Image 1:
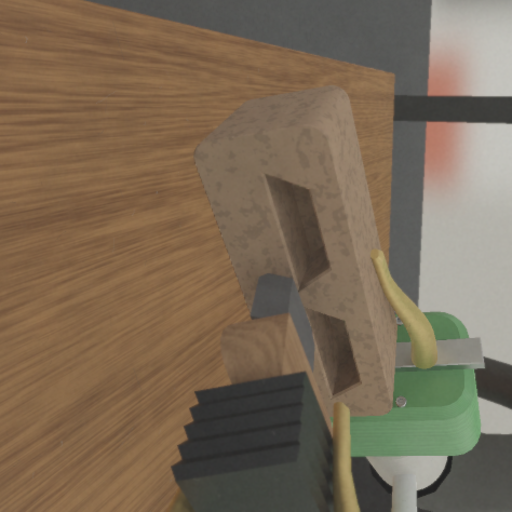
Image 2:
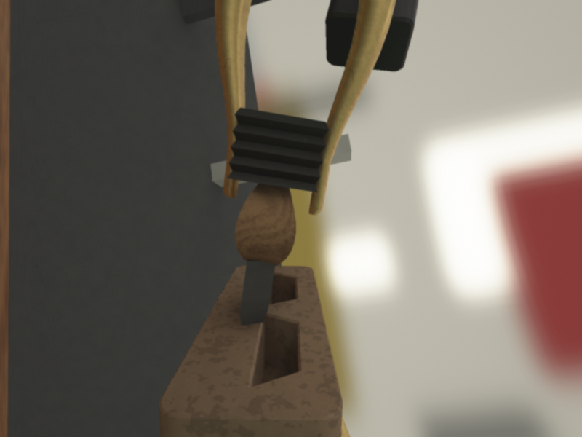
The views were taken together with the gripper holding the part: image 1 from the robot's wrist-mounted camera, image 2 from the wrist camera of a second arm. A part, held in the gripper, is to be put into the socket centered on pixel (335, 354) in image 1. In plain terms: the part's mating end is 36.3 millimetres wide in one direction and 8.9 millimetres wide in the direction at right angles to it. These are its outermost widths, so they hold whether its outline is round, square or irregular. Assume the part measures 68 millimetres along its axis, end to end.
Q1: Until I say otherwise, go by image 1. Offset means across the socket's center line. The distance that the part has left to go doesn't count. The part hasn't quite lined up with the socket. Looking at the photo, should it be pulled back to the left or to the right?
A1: It should be pulled back to the right.
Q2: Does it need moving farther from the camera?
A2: Yes.
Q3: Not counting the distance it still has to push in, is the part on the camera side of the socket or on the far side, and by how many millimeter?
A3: On the camera side, 17.1 mm.
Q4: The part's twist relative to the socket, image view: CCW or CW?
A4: CCW
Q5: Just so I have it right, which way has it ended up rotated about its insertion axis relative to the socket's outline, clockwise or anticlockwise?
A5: Anticlockwise
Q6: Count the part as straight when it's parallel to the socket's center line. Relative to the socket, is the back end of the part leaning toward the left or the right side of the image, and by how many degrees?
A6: Toward the right side, 8 degrees
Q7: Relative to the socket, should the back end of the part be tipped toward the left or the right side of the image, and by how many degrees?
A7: Toward the left side, 8 degrees
